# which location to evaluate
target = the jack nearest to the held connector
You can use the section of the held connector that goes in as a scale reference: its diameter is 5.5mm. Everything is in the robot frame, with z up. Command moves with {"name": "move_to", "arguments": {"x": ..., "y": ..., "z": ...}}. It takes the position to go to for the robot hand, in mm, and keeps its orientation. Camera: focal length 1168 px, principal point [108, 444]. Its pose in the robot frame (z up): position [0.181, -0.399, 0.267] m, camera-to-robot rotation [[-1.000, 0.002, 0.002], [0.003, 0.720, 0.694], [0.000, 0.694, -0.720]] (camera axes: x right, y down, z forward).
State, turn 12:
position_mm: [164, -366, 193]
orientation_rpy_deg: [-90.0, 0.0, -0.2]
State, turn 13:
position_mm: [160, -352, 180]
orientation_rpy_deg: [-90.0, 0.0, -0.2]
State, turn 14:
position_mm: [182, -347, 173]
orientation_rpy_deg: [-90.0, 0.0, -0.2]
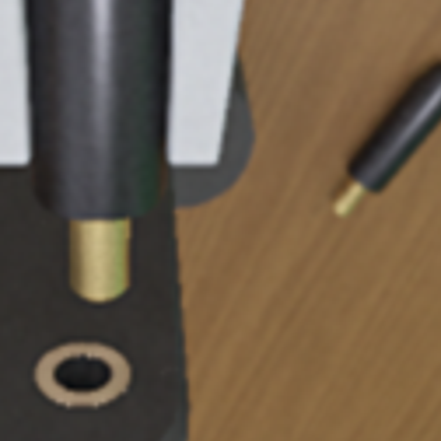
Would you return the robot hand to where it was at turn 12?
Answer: {"name": "move_to", "arguments": {"x": 164, "y": -366, "z": 193}}
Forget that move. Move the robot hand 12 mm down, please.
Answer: {"name": "move_to", "arguments": {"x": 182, "y": -347, "z": 161}}
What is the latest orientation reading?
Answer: [-90.0, 0.0, -0.2]
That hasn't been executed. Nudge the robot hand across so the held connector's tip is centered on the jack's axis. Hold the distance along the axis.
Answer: {"name": "move_to", "arguments": {"x": 184, "y": -347, "z": 176}}
